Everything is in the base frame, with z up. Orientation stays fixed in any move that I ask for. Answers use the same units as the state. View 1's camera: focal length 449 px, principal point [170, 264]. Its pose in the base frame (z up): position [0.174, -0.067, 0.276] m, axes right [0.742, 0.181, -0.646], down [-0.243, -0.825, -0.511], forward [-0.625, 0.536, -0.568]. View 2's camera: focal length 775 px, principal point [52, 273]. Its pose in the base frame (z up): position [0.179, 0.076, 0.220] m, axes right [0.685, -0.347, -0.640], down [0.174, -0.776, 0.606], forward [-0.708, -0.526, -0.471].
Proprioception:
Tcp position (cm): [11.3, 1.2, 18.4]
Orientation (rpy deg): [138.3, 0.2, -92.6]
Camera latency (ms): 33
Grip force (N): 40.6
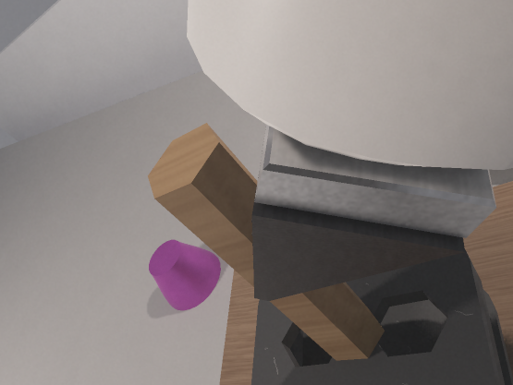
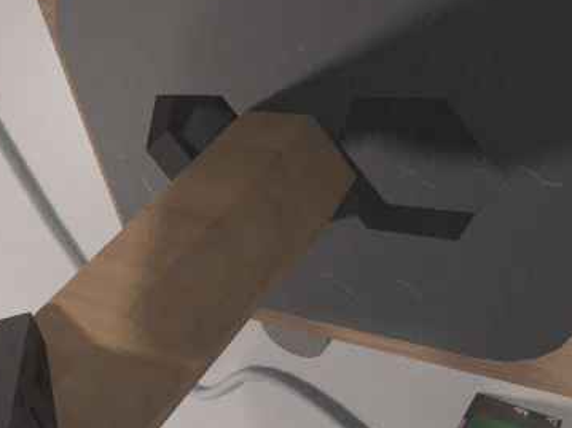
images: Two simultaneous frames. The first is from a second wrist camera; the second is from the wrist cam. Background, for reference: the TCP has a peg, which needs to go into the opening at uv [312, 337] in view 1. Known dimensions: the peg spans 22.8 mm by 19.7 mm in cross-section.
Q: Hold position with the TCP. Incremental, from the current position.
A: [0.0, 0.0, 0.0]
